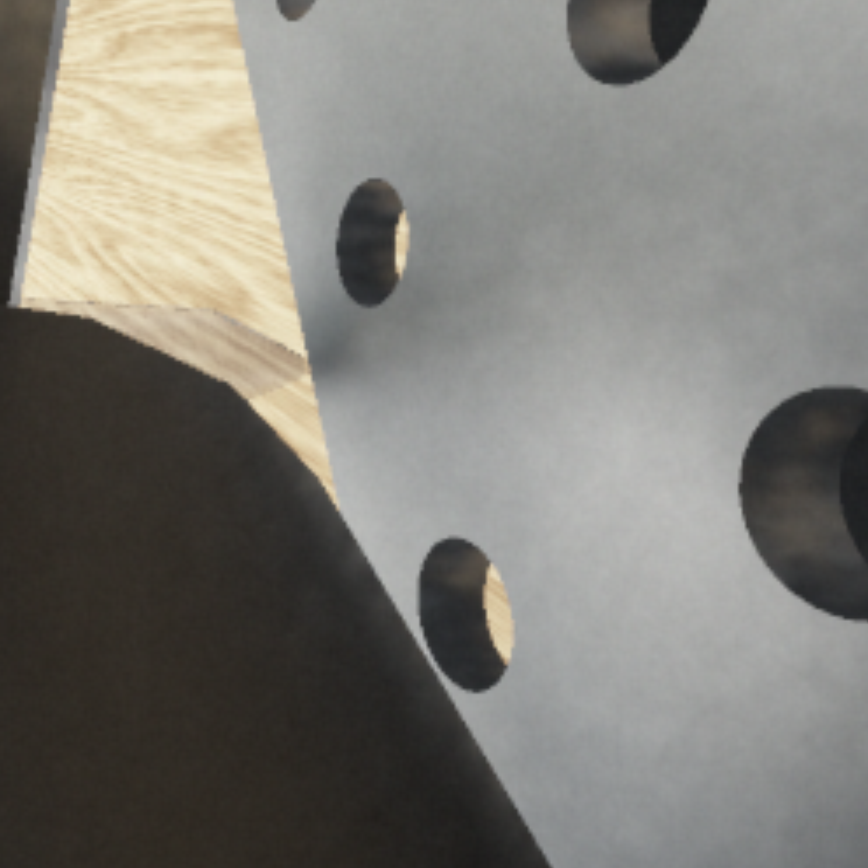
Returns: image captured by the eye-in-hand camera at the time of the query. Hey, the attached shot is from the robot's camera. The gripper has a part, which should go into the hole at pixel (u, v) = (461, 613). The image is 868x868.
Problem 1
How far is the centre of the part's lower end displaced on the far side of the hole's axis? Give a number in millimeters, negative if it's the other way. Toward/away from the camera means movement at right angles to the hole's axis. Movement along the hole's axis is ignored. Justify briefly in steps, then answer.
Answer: Tip at (298, 367), hole at (461, 613)
Gap along the axis ≈ 1.2 mm
Pushed straight in, it lands at (310, 367)
Its miss has a component of 133.6 px farther from the camera
Scale that way ≈ 6.38 px/mm
Offset = 133.6 / 6.38 = 20.9 mm
Answer: 20.9

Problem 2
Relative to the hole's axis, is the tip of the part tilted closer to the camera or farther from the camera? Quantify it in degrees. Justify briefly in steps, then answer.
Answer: If it were straight, the part would be seen about 64° from end-on
It's seen about 60° from end-on
Its rear end leans 64 - 60 = 4° closer to the camera, so its tip points farther from the camera
Answer: 4 degrees farther

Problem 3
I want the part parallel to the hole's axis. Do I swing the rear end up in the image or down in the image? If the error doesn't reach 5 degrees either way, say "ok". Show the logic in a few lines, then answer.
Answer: Tip at (298, 367)
10 mm back along its center line: (200, 361)
If it were straight, that would be at (197, 366)
The difference has a component of 3.8 px up in the image
At about 10.27 px/mm, that's 3.8 / 10.27 = 0.4 mm
Its rear end leans asin(0.4 / 10) = 2° that way, so its tip points down in the image
Answer: ok
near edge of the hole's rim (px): (512, 623)
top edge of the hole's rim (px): (456, 537)
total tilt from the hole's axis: 5 degrees
